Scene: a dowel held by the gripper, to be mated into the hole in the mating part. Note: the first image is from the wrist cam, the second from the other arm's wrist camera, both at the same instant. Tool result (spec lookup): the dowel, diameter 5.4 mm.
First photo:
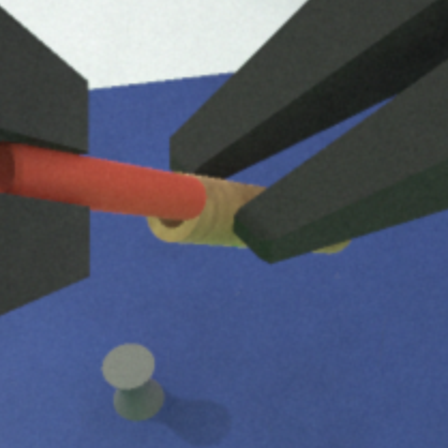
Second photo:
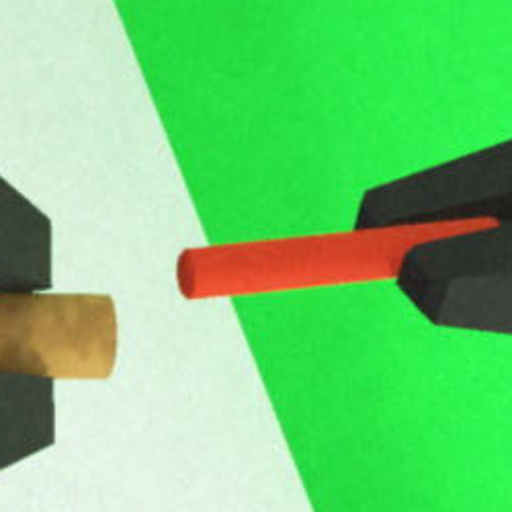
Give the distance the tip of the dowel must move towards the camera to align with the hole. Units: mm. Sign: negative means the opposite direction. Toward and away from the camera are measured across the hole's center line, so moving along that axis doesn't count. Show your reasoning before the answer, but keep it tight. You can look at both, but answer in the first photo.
The first photo: tip at (188, 198), hole at (172, 207)
The second photo: tip at (182, 274), hole at (106, 336)
Let g be the gap along the axis, d the offset away from the first photo's camera, and s the offset downward in the first photo
s ≈ -1.4 mm
In the first photo it looks -1.8 mm out along the axis: 0.62 g + 0.78 d + 0.01 s = -1.8
In the second photo it looks 7.9 mm out along the axis: 0.97 g - 0.11 d - 0.23 s = 7.9
Solving: g = 6.9 mm, d = -7.8 mm
=> -7.8
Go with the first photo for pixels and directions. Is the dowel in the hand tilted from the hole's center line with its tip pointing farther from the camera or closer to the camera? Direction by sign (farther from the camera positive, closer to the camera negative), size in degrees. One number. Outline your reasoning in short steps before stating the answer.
Tip at (188, 198)
30 mm back along its center line: (31, 175)
If it were straight, that would be at (3, 173)
The difference has a component of 26.2 px closer to the camera
At about 6.92 px/mm, that's 26.2 / 6.92 = 3.8 mm
Its back end leans asin(3.8 / 30) = 7° that way, so its tip points farther from the camera
=> 7
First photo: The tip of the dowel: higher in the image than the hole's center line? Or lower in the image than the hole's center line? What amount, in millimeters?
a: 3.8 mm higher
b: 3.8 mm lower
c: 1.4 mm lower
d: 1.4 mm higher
d
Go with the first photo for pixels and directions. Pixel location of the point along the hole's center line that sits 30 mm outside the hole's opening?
(3, 187)
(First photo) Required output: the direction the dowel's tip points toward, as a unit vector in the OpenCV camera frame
[0.59, -0.03, 0.81]
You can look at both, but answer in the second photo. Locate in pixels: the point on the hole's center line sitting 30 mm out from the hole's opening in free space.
(356, 337)
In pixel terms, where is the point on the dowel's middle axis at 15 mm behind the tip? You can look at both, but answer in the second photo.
(318, 260)
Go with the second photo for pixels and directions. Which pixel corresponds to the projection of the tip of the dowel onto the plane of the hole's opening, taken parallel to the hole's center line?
(118, 273)
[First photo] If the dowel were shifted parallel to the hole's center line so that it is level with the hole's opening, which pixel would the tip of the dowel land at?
(221, 202)
